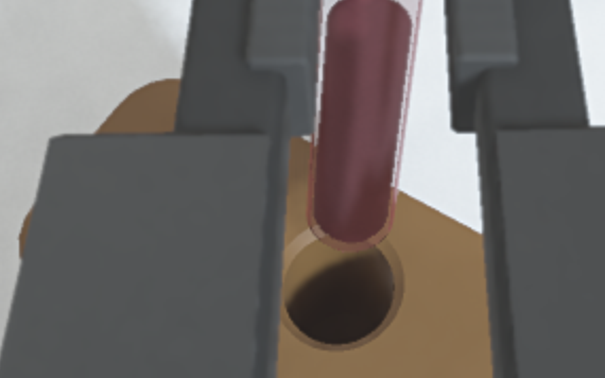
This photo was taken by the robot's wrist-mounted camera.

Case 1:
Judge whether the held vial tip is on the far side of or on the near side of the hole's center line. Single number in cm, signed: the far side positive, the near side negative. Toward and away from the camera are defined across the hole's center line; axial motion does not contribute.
0.41
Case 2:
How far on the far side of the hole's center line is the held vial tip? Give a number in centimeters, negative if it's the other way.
0.41
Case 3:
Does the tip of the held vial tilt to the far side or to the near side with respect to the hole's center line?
near side
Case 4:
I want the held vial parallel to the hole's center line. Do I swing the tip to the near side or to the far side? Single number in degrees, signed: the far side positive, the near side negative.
9.4
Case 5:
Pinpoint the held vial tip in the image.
(349, 216)
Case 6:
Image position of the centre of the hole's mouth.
(338, 283)
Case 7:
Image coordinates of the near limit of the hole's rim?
(341, 340)
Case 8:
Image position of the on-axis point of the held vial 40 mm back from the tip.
(370, 13)
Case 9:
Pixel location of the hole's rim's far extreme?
(335, 229)
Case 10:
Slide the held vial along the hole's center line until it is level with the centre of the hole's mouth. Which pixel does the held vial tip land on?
(351, 254)
